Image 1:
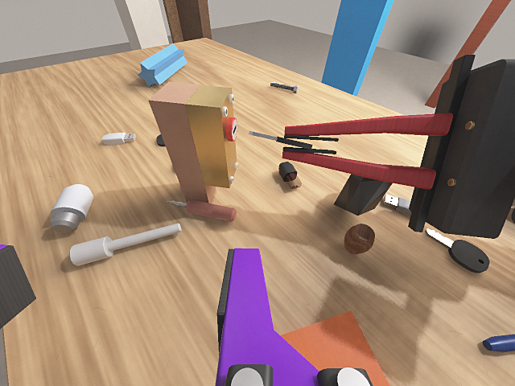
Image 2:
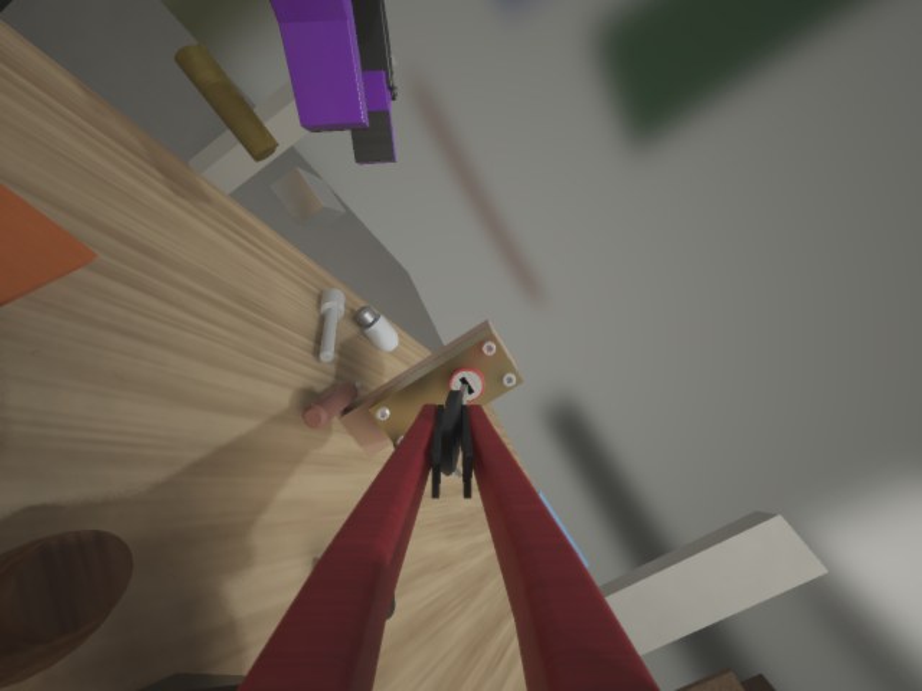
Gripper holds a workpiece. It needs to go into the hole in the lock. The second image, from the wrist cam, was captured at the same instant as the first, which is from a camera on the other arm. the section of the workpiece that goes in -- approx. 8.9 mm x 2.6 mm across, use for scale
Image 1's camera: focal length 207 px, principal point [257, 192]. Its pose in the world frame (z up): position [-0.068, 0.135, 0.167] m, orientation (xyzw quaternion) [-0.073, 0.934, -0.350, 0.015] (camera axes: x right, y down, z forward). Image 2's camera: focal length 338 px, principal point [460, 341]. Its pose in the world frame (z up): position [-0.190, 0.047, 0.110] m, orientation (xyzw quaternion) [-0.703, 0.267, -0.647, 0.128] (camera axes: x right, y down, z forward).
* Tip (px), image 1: [249, 132]
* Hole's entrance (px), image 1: [234, 129]
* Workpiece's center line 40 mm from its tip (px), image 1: [301, 144]
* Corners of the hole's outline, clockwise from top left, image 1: [235, 124], [236, 128], [233, 135], [232, 131]
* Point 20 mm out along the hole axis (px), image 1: [260, 132]
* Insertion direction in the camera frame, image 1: [-0.99, -0.13, 0.09]
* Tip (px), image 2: [464, 391]
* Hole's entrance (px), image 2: [466, 385]
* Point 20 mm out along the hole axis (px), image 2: [466, 400]
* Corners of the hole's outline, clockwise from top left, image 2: [458, 379], [464, 375], [474, 391], [469, 395]
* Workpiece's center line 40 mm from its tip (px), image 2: [450, 438]
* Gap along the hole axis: 11.4 mm
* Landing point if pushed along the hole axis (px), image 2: [465, 383]
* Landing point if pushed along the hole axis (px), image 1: [234, 130]
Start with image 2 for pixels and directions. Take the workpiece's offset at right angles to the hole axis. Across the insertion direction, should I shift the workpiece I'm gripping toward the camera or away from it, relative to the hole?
I should shift it away from the camera.
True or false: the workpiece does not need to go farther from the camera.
False
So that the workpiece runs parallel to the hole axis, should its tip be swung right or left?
Left
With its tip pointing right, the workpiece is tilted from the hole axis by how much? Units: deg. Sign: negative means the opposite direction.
+6
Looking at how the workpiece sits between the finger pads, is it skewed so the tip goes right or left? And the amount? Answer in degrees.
Right, 9°
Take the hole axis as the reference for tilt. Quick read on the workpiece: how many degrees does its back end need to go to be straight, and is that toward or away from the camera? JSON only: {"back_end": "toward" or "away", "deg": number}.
{"back_end": "toward", "deg": 4}
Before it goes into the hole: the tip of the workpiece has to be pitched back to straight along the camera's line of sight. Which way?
Away from the lens
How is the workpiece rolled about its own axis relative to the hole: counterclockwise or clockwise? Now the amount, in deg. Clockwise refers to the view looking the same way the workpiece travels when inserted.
Clockwise, 33°
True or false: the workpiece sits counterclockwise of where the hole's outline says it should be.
False.
